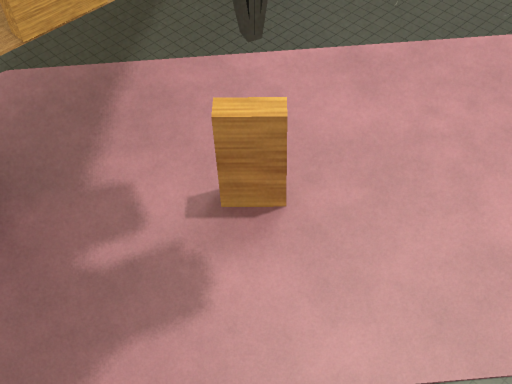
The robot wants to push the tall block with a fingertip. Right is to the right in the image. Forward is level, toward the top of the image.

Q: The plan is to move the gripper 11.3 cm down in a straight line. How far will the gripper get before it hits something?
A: All the way
